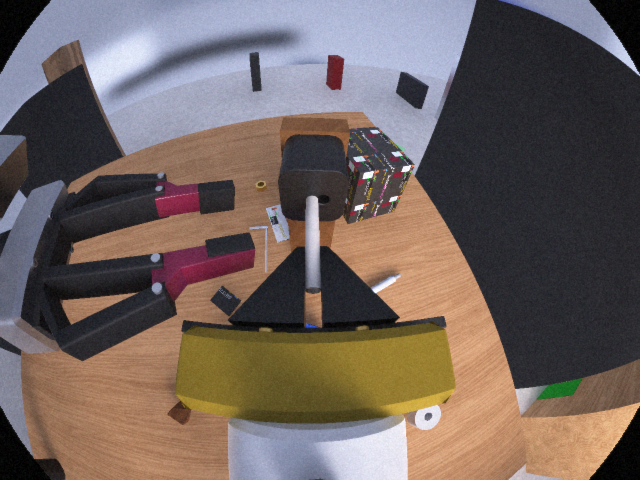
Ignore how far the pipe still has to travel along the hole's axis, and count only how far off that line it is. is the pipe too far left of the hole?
yes
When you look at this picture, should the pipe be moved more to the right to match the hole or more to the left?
right
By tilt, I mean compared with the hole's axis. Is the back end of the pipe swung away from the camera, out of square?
No
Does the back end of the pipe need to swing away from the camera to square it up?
Yes
